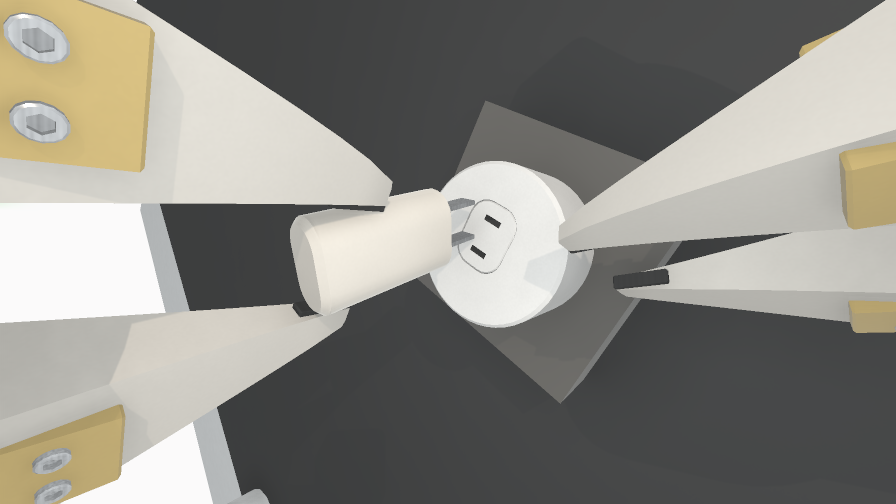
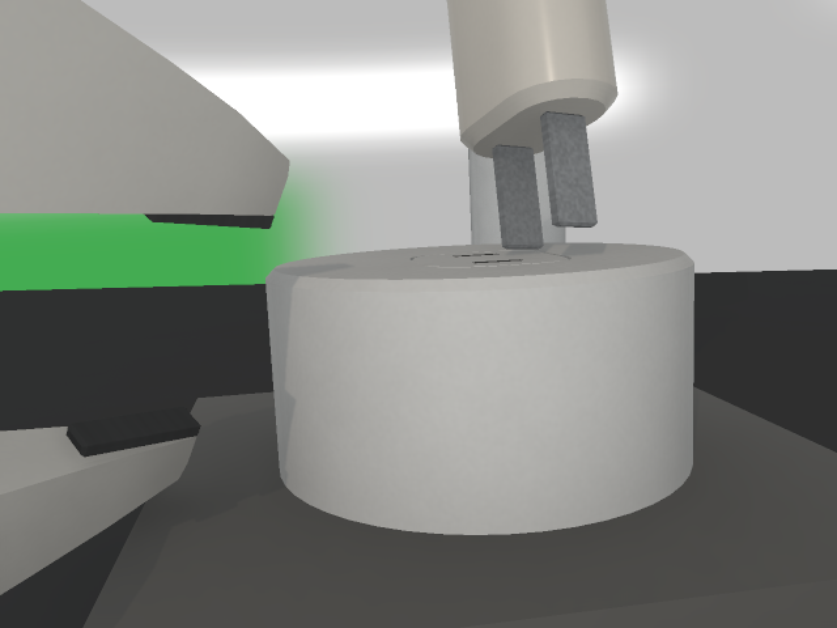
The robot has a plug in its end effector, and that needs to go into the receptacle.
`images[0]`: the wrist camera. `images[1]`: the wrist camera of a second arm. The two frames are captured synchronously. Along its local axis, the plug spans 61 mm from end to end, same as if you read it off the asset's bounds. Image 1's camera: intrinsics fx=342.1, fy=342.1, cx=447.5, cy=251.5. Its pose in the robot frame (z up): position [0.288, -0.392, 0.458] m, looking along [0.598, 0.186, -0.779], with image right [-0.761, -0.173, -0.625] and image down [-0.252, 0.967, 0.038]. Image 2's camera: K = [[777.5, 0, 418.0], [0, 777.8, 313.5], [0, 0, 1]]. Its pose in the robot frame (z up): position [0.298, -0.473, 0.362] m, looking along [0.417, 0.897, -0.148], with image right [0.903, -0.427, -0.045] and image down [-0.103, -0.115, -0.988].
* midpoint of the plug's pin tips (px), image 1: x=468, y=218

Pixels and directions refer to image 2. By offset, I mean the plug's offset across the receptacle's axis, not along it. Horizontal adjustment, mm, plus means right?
-8.7 mm
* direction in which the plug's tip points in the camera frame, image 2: [0.09, 0.99, -0.13]
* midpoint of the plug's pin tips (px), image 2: x=548, y=238
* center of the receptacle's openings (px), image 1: x=485, y=236

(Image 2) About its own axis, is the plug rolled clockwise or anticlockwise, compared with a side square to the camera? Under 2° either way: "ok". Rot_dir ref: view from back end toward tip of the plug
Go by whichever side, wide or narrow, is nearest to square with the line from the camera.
anticlockwise

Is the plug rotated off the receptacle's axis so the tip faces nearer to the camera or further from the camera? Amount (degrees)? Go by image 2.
nearer, 16°
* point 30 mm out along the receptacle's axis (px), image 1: x=430, y=237
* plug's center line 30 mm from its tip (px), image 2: x=525, y=36

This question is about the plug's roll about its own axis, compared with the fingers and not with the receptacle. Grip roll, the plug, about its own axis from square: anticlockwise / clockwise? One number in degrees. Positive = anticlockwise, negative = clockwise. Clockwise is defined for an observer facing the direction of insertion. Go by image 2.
+17
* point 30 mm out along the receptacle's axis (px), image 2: x=479, y=39

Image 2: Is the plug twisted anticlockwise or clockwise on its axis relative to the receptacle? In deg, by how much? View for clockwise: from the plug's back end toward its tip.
anticlockwise, 17°
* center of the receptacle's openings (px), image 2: x=486, y=258
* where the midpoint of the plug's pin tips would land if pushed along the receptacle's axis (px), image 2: x=548, y=256
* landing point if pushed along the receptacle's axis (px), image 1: x=472, y=218

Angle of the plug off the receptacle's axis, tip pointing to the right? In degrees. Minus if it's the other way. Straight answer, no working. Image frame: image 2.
+4

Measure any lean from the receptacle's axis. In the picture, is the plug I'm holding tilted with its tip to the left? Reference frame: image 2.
No
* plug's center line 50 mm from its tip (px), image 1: x=345, y=257

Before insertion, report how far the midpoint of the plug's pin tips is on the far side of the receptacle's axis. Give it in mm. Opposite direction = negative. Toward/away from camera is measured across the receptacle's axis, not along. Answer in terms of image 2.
-1.0

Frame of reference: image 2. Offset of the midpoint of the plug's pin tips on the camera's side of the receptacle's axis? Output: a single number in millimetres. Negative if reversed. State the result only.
+1.0
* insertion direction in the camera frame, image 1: [0.63, -0.04, 0.78]

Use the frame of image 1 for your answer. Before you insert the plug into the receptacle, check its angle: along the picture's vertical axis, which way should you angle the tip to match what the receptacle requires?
Down

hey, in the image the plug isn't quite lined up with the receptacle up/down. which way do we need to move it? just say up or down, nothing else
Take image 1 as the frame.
down

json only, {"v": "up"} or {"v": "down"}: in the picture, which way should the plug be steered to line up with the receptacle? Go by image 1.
{"v": "down"}
